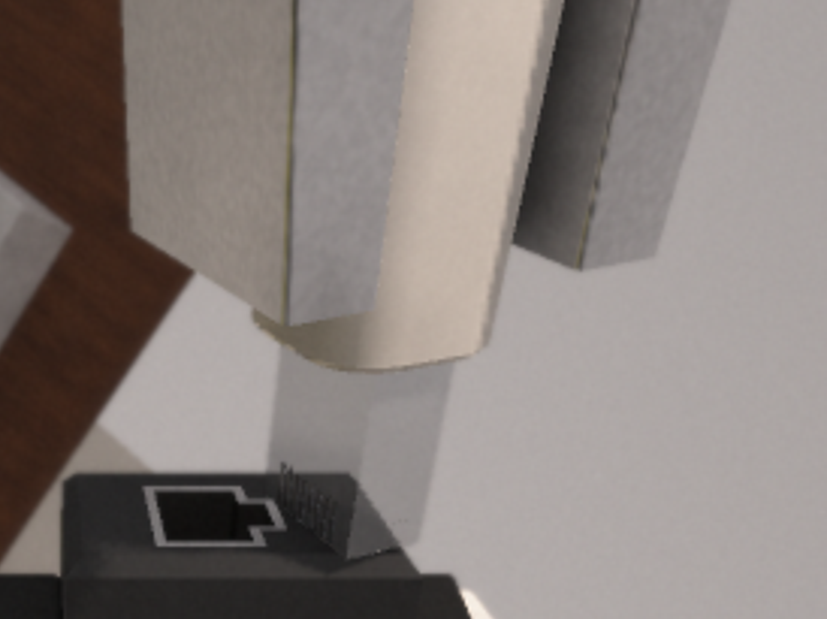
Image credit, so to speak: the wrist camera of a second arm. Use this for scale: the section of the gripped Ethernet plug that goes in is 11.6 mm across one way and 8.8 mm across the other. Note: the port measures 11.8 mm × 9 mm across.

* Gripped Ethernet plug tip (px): [337, 519]
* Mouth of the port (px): [201, 515]
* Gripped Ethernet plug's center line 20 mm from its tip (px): [377, 263]
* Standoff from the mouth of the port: 1 mm
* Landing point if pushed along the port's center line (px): [336, 530]
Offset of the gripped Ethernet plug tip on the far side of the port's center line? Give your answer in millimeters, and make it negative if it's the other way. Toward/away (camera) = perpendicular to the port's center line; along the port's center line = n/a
-1
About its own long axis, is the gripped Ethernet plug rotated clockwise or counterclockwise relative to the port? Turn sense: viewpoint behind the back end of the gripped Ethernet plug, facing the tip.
Counterclockwise
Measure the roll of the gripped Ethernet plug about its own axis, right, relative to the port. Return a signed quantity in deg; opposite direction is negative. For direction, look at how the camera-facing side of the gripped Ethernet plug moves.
23
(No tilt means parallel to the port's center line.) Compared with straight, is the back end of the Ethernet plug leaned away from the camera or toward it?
Toward the camera
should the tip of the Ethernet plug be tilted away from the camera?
no
